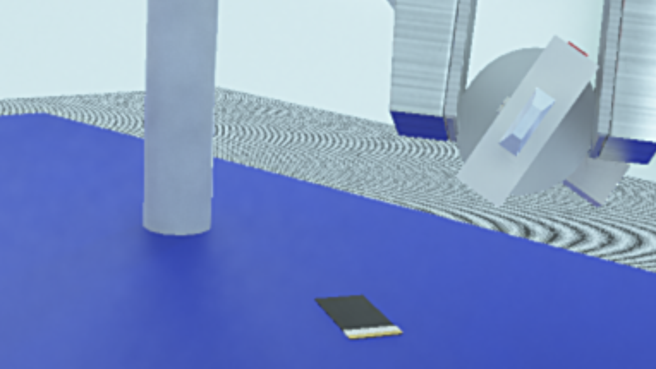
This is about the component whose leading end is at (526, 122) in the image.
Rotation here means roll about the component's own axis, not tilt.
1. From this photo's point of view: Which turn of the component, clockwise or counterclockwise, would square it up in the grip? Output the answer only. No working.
counterclockwise
